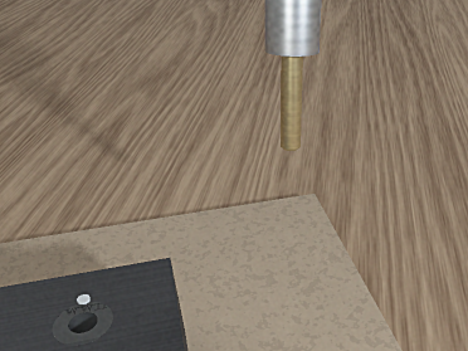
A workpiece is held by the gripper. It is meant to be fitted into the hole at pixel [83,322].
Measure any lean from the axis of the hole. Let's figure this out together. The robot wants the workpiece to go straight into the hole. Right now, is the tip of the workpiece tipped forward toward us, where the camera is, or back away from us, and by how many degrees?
Forward toward us, 10 degrees.
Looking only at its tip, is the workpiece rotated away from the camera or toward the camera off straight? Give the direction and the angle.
Toward the camera, 10°
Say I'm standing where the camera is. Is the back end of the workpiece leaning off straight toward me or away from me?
Away
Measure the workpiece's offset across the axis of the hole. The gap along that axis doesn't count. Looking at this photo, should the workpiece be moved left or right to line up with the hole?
It should be moved left.
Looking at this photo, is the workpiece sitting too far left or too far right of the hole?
It's sitting too far right.
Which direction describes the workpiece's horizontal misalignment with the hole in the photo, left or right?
Right
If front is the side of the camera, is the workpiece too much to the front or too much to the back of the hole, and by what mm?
Too much to the back, 28.0 mm.
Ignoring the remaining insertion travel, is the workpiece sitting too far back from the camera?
Yes.
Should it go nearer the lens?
Yes
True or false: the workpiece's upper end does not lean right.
false
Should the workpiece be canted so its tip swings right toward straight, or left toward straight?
Right
